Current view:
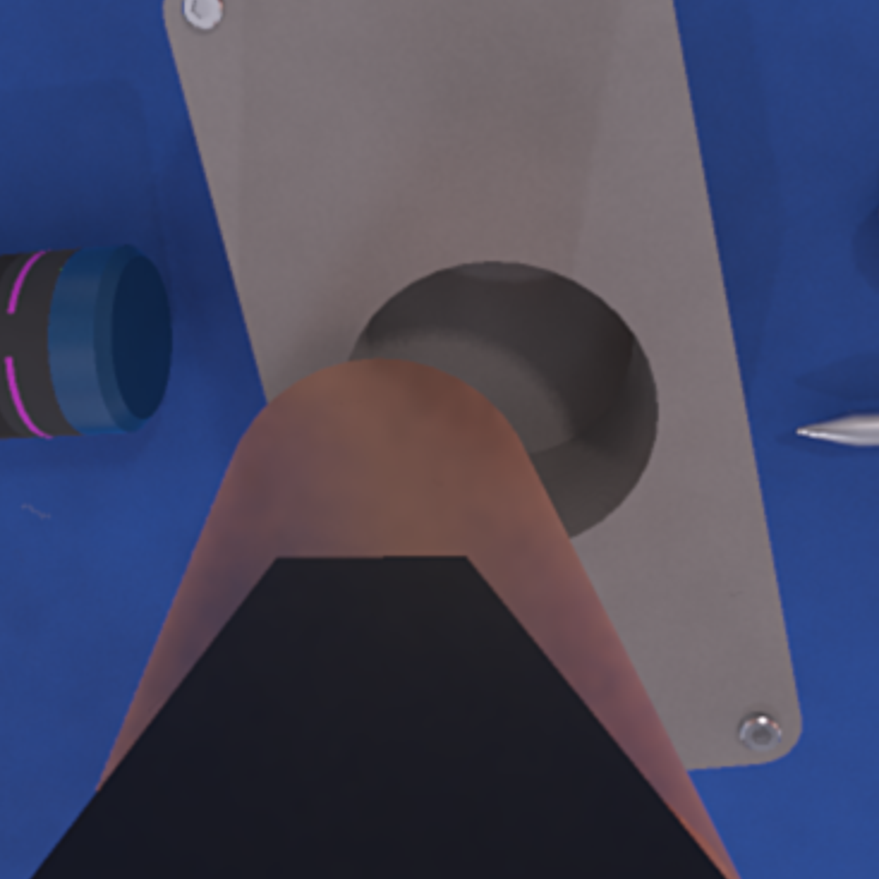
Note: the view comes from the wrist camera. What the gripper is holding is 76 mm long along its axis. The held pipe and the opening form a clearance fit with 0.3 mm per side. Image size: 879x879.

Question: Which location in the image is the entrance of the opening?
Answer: (497, 410)

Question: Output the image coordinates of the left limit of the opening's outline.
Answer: (342, 388)

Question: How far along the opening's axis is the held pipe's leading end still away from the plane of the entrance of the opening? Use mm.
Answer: 9 mm

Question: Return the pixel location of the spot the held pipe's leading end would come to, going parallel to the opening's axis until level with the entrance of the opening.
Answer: (388, 478)

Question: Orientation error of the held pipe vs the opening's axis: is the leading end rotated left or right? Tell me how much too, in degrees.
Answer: Left, 6°

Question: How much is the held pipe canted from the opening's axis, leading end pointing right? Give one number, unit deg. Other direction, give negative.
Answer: -6

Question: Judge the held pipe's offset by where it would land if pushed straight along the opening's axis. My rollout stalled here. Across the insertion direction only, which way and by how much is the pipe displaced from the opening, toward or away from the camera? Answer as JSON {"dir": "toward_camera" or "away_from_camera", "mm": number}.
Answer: {"dir": "away_from_camera", "mm": 12}

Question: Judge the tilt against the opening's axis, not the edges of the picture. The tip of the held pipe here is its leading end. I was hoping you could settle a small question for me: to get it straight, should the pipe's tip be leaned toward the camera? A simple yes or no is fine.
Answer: Yes
